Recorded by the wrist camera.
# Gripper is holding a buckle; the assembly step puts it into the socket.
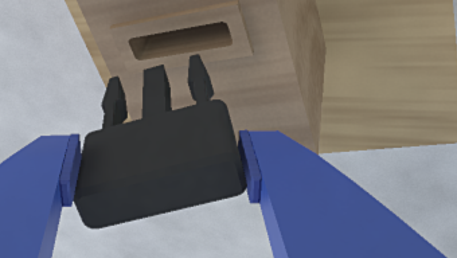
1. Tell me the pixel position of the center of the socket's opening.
(179, 42)
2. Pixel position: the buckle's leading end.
(156, 76)
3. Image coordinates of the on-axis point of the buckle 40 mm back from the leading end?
(158, 174)
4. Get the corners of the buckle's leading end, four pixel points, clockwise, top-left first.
(108, 78), (199, 53), (205, 75), (116, 99)
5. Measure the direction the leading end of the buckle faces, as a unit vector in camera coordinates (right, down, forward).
[0.02, -0.44, 0.90]
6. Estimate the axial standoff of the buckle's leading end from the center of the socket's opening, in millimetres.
8 mm
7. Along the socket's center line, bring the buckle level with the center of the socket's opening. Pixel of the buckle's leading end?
(164, 58)
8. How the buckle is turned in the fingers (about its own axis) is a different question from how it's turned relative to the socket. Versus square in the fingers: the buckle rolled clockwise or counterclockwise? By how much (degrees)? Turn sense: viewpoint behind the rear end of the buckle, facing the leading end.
Counterclockwise, 15°
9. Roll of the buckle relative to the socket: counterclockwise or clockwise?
Clockwise
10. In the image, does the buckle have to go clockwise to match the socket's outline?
No.
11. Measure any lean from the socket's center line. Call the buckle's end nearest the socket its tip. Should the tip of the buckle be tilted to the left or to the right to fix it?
The tip should be tilted to the right.
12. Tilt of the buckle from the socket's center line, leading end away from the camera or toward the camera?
Away
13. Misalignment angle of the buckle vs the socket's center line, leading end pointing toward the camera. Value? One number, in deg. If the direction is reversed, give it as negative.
-17
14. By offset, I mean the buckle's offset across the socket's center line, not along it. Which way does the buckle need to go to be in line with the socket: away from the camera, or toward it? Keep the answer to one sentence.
It needs to go toward the camera.
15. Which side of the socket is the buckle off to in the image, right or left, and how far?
Left, 2 mm
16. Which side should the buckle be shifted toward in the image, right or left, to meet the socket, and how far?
Right, 2 mm
